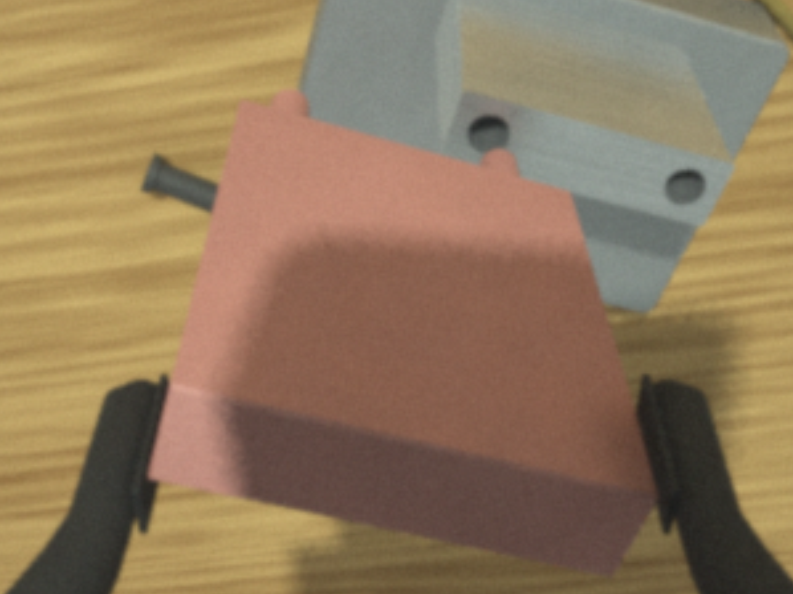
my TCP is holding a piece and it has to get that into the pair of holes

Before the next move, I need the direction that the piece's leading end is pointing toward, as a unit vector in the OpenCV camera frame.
[-0.02, -0.58, 0.81]

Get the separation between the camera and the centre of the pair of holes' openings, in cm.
18.2 cm

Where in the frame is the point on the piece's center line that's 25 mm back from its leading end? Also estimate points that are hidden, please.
(398, 215)

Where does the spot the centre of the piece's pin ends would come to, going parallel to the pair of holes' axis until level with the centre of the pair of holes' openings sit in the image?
(396, 129)

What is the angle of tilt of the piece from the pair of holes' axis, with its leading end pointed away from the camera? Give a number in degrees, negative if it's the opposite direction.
4

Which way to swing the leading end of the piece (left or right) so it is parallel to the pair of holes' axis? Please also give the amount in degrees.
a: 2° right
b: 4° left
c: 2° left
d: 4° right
a

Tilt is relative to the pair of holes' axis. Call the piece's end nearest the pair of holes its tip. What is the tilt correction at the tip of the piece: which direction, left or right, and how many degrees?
Right, 2°

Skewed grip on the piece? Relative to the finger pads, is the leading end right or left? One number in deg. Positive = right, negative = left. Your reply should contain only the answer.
-1

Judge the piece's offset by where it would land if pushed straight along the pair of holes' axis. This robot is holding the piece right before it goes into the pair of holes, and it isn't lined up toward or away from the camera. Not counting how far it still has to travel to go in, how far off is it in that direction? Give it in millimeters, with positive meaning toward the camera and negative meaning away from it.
+10.0 mm

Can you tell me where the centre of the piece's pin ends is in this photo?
(395, 135)

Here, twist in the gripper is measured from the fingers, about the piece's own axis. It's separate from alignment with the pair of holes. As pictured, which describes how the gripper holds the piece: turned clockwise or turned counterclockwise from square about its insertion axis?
It's held turned clockwise from square.

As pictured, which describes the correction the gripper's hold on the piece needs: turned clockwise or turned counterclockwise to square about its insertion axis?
It needs to be turned counterclockwise.

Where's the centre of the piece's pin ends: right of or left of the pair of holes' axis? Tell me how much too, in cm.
2.86 cm left

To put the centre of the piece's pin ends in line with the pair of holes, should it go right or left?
right
